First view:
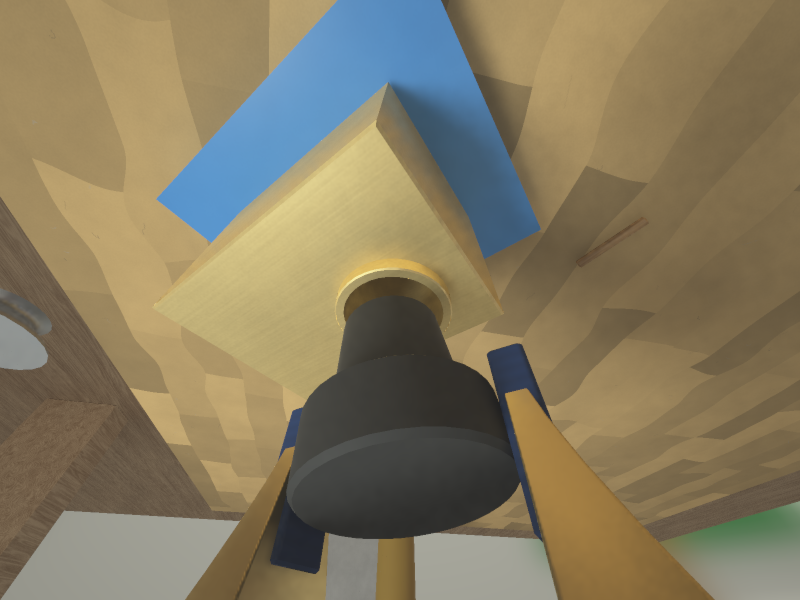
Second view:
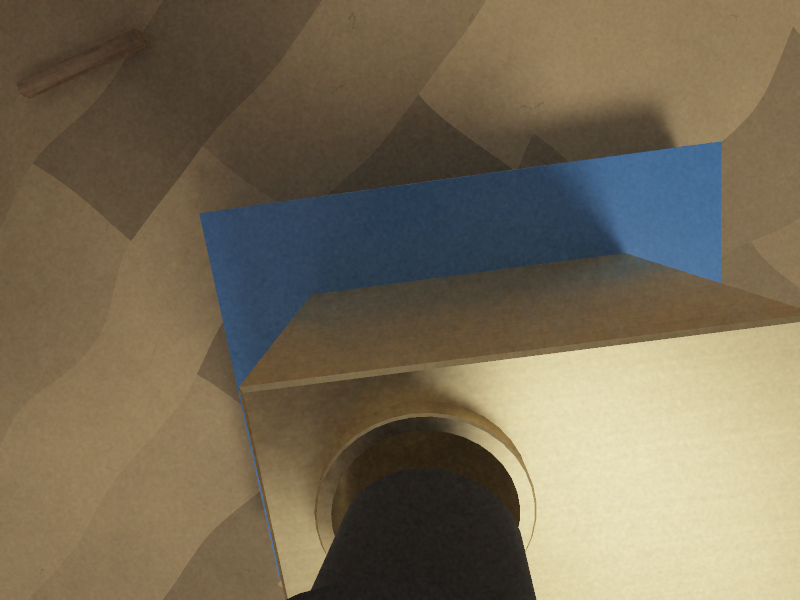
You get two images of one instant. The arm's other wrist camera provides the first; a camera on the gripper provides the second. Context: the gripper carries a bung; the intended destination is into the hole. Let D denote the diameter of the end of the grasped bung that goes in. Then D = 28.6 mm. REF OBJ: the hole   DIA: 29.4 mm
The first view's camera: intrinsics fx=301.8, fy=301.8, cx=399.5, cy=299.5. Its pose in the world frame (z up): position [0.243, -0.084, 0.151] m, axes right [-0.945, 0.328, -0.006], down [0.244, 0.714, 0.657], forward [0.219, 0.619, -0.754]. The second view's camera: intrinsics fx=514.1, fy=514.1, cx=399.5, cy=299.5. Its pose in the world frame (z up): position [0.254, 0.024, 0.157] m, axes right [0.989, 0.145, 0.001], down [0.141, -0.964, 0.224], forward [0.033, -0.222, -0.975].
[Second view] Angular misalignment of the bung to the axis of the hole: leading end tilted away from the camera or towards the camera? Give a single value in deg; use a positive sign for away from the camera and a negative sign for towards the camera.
-1
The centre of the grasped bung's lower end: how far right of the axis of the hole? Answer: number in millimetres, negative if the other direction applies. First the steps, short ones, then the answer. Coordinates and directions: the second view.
Leading end at (429, 550), hole at (425, 517)
Gap along the axis ≈ 7.0 mm
Pushed straight in, it lands at (427, 518)
Its miss has a component of 1.5 px right
Scale that way ≈ 6.42 px/mm
Offset = 1.5 / 6.42 = 0.2 mm
=> +0.2
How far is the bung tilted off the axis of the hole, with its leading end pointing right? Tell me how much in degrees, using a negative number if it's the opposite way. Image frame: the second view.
+7
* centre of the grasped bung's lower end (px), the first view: (391, 333)
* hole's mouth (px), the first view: (393, 316)
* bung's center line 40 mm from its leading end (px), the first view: (408, 491)
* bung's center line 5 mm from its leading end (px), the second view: (427, 576)
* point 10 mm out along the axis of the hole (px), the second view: (429, 563)
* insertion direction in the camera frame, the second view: [0.00, -0.22, 0.97]
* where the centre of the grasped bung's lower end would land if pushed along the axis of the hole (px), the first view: (392, 316)
